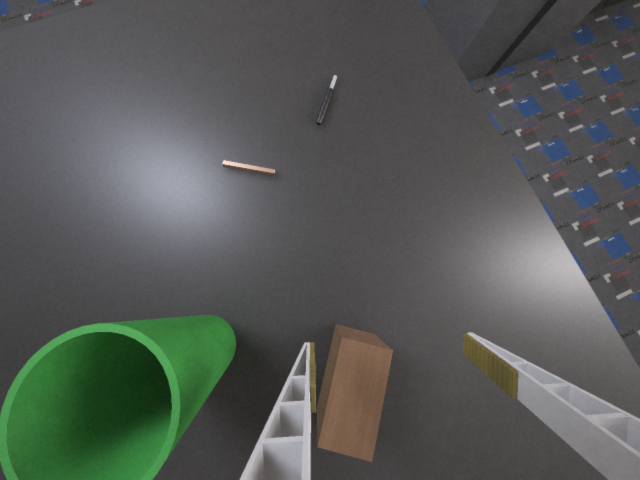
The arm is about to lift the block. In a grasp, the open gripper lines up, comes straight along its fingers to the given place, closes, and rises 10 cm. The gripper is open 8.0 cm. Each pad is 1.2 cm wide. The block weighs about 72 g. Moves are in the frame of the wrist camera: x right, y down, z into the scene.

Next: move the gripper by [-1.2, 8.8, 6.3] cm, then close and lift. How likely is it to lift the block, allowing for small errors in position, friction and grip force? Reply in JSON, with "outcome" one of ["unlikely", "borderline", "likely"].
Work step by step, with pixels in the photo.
Open fingertips: [301, 424] and [400, 417]
Their height above the table: 0.9 cm
Way in: clear.
The fingers overlap it by 3.4 cm from their tips.
They meet a corner or a slope.
That's too steep for friction to hold.
Answer: {"outcome": "unlikely"}
